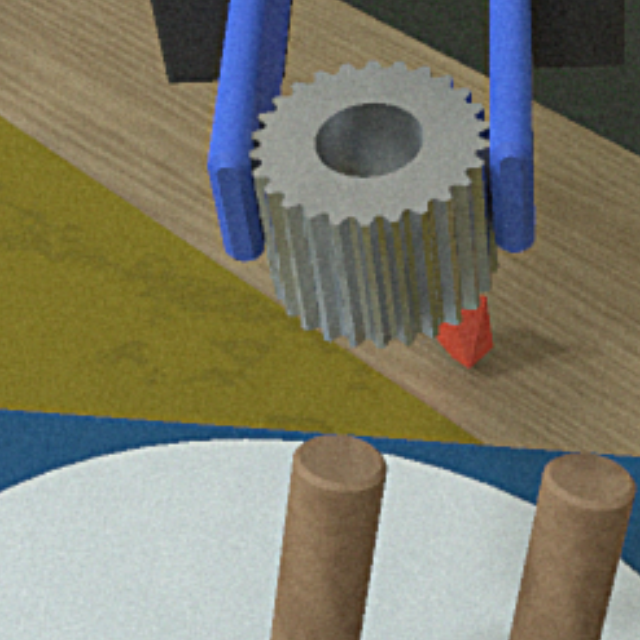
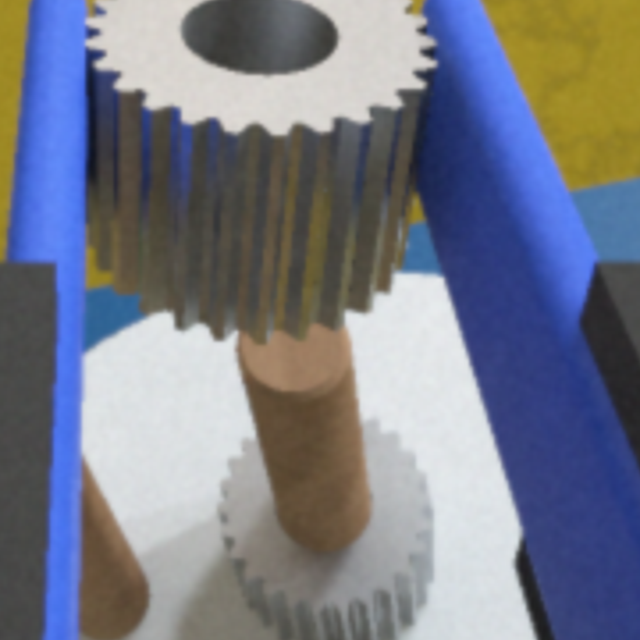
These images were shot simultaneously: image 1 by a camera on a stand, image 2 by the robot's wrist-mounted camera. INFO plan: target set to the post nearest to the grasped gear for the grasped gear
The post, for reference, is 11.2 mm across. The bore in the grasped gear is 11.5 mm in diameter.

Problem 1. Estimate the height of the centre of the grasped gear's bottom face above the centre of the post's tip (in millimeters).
25.2 mm
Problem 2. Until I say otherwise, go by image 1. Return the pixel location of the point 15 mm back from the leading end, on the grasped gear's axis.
(372, 165)
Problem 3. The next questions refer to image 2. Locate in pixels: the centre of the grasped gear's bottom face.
(244, 230)
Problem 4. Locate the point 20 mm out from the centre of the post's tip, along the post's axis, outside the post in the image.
(271, 233)
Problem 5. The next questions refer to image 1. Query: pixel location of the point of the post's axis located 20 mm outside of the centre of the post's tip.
(361, 313)
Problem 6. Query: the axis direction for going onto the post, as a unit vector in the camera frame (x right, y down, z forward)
[-0.13, 0.84, 0.53]
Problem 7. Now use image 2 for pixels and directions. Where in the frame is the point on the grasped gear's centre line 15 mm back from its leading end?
(255, 74)
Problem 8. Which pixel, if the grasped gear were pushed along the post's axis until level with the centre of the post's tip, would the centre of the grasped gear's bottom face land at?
(275, 372)
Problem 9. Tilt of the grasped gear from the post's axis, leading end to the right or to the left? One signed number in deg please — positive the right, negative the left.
-12
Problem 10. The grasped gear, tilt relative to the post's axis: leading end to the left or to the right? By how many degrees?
left, 12°
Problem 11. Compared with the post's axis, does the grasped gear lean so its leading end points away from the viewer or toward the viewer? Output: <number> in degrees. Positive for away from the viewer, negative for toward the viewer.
-16
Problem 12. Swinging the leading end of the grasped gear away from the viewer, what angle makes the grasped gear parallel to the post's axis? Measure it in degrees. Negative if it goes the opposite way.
+16
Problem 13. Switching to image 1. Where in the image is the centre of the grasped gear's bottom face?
(384, 263)
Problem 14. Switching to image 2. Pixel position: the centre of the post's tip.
(292, 344)
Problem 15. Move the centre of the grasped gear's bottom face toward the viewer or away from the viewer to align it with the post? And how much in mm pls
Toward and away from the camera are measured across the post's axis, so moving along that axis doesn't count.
away, 2.5 mm
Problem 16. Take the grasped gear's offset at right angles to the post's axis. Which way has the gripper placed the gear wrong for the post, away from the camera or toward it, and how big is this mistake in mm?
Toward the camera, 2.5 mm.
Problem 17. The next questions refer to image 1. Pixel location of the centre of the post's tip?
(340, 458)
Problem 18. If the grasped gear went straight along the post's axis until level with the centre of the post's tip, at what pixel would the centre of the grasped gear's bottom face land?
(357, 447)
